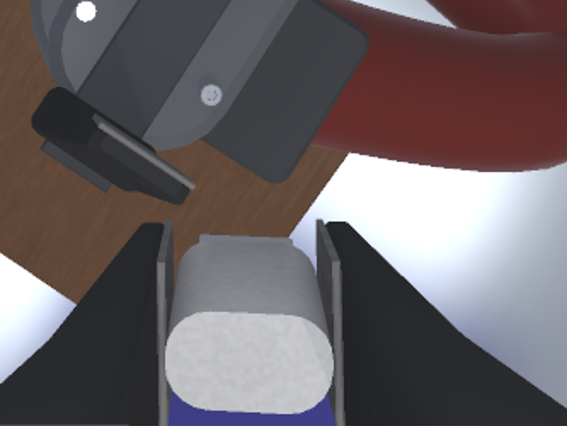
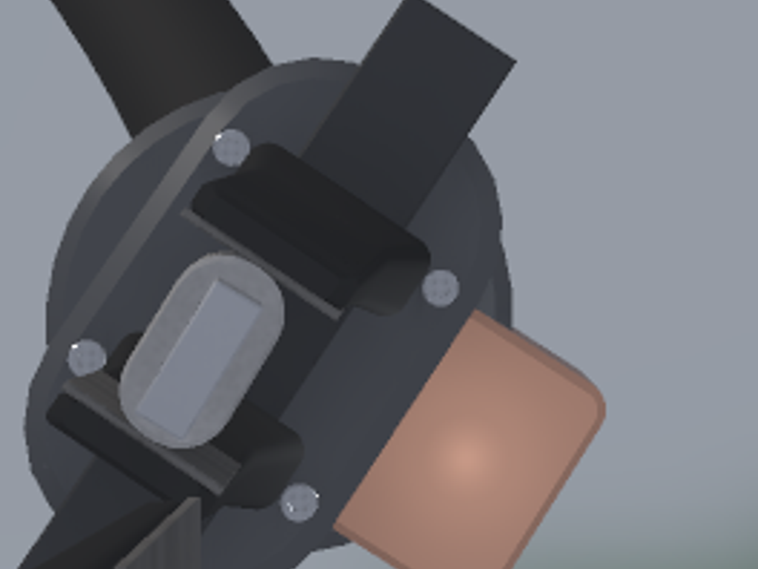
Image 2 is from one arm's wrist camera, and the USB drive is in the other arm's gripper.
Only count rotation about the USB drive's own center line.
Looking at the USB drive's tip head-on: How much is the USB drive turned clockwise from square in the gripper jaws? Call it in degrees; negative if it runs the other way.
-3

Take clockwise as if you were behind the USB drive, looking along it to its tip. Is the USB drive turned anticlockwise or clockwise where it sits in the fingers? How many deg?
clockwise, 3°
